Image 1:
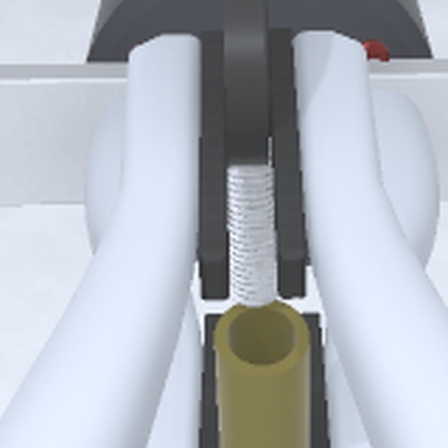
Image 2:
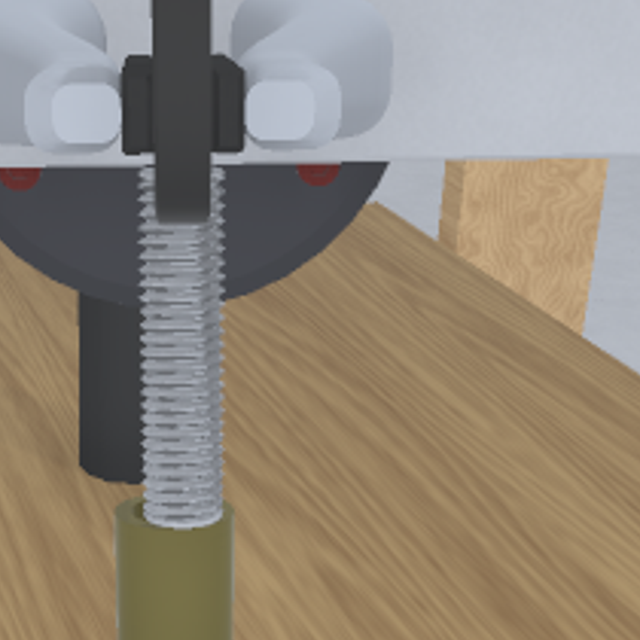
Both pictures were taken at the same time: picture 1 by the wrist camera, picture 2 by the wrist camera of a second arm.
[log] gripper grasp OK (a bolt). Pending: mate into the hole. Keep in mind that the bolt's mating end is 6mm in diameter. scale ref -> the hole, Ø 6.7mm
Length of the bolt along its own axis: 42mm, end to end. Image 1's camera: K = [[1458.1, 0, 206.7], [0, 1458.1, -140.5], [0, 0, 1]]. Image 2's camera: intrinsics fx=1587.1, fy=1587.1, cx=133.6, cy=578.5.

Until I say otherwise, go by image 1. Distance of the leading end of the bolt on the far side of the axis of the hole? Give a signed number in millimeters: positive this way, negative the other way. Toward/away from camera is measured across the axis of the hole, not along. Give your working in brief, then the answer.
Image 1: tip at [254, 284], hole at [261, 336]
Image 2: tip at [183, 516], hole at [174, 510]
Let g be the gap along the axis, d the offset away from image 1's camera, and s the offset to the right in image 1
s ≈ -0.6 mm
In image 1 it looks 4.9 mm out along the axis: 0.61 g + 0.79 d = 4.9
In image 2 it looks -0.5 mm out along the axis: 0.95 g - 0.31 d = -0.5
Solving: g = 1.2 mm, d = 5.3 mm
Answer: 5.3
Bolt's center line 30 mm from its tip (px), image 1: [248, 56]
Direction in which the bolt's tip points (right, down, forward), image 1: [0.04, 0.83, 0.56]
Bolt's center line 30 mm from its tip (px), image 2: [181, 88]
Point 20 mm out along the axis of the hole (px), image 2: [172, 246]
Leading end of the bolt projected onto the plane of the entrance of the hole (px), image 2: [183, 532]
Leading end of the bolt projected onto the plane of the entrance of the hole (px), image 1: [254, 292]
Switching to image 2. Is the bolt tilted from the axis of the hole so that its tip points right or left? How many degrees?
0°
